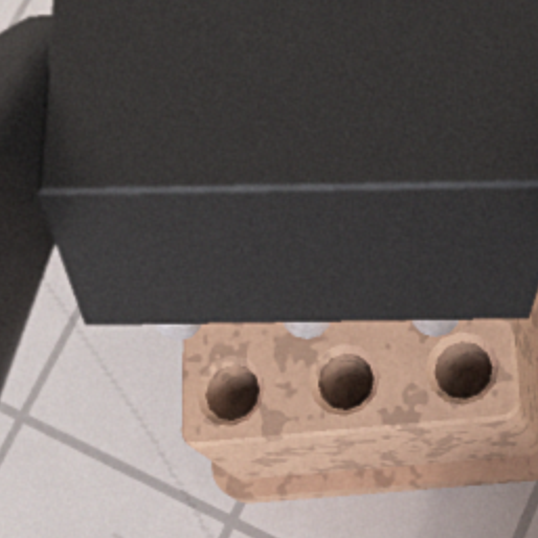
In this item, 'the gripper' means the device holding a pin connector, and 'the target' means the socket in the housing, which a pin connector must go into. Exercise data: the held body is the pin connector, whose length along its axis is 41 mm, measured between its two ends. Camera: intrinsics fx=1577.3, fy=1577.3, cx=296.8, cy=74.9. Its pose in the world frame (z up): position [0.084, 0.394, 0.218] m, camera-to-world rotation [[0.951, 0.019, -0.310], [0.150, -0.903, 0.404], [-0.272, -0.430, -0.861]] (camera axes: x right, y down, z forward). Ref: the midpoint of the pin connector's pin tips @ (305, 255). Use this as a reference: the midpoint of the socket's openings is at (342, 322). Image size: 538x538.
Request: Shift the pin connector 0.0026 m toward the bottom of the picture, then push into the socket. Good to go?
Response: Not yet. Tilt the pin connector's back end 15.1 deg left and 2.9 deg toward the bottom of the picture, pivoting on its bottom. Then make that move, and slide it straight in.
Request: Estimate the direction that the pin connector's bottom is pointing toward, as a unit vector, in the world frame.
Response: [-0.25, -0.09, -0.96]
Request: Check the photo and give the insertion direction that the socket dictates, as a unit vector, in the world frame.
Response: [0.00, 0.00, -1.00]
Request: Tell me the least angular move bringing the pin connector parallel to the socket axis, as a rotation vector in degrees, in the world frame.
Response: [5, -14, 0]
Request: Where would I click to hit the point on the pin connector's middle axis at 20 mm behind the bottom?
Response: (304, 162)
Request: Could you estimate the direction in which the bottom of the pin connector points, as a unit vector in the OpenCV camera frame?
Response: [0.01, 0.49, 0.87]
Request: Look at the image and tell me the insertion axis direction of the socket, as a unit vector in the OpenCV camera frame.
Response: [0.27, 0.43, 0.86]
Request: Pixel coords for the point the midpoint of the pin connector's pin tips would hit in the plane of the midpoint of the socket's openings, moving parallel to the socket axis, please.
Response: (340, 298)
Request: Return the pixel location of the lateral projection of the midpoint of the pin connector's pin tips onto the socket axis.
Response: (307, 280)
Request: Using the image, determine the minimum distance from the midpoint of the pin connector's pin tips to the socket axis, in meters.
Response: 0.0026
